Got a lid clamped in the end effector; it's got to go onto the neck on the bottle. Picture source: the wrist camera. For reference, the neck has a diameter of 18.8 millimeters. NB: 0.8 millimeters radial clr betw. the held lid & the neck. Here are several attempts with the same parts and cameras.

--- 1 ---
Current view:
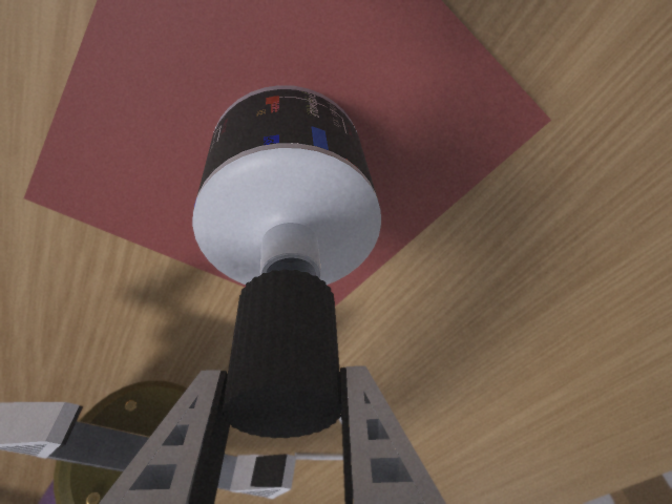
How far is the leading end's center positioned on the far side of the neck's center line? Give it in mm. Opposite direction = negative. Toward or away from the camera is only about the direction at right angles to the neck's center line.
-3.4

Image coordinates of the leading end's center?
(287, 301)

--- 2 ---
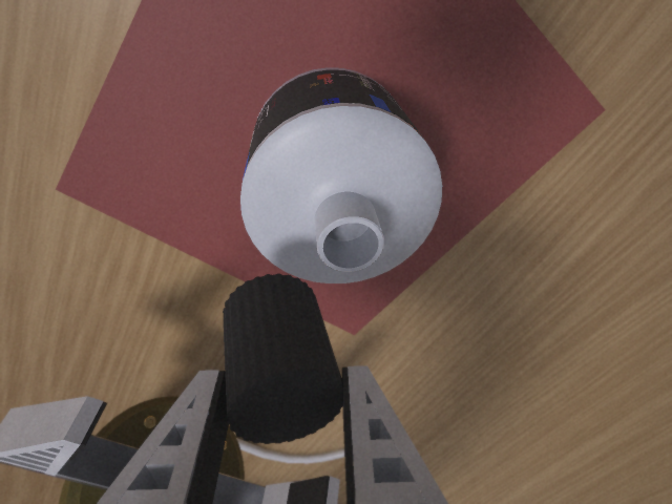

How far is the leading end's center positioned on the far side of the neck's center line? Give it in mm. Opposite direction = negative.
15.5

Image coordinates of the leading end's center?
(271, 310)

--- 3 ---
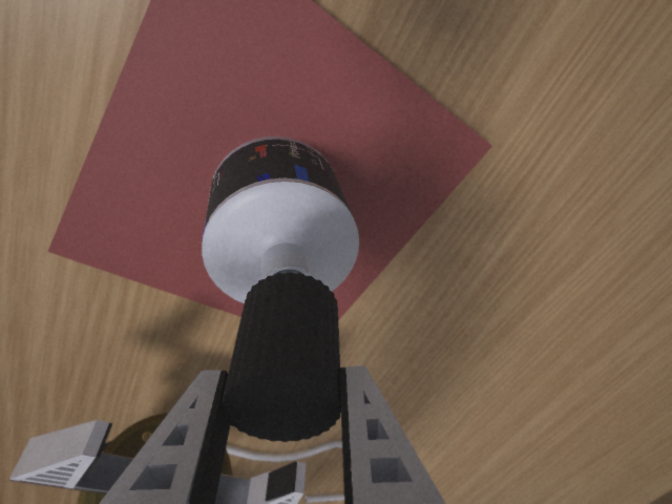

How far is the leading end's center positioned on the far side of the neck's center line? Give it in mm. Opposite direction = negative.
-17.8

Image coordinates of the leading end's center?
(291, 308)

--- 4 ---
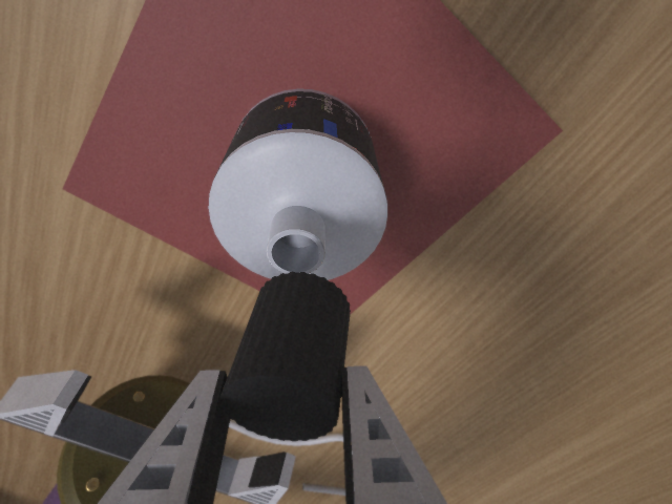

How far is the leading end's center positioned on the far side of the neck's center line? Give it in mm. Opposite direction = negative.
2.0

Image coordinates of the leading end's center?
(303, 306)

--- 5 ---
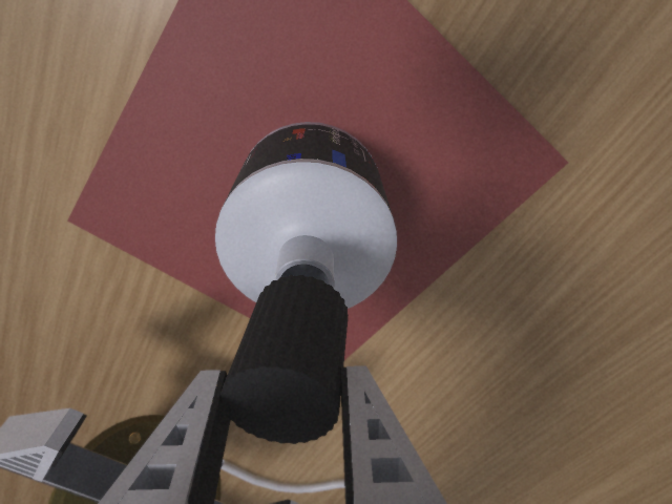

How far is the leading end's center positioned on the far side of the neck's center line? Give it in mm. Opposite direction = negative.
0.5

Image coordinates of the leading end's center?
(302, 312)

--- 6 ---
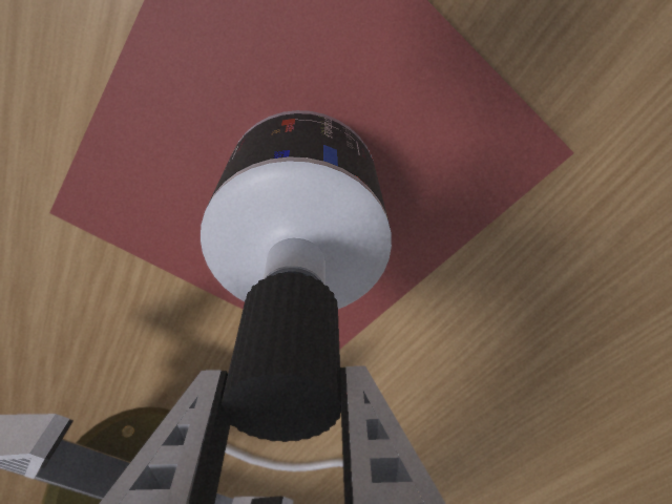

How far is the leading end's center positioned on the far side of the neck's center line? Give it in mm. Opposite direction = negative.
0.0

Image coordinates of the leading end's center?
(291, 308)

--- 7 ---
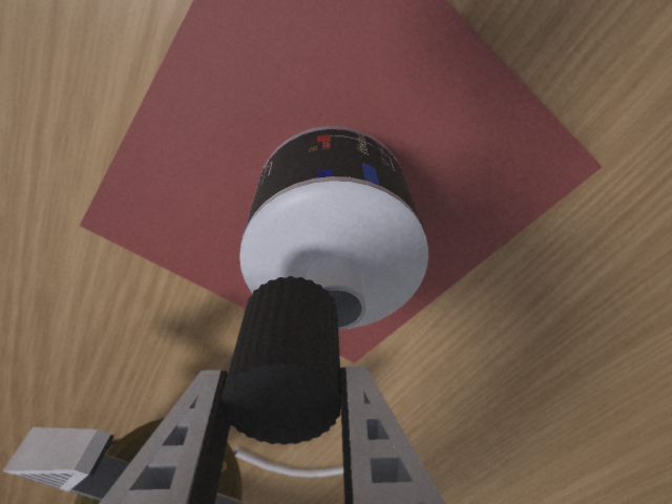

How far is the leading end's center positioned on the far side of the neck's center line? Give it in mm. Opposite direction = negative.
-2.1

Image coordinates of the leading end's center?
(292, 314)

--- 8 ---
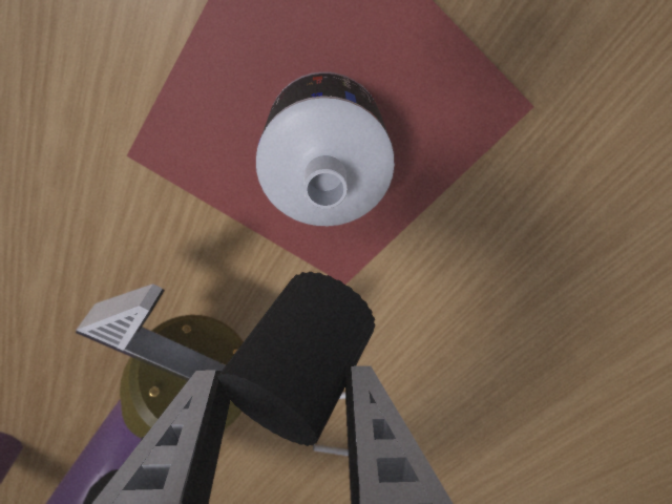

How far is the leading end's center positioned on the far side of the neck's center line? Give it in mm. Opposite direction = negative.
-2.8

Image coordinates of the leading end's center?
(330, 307)
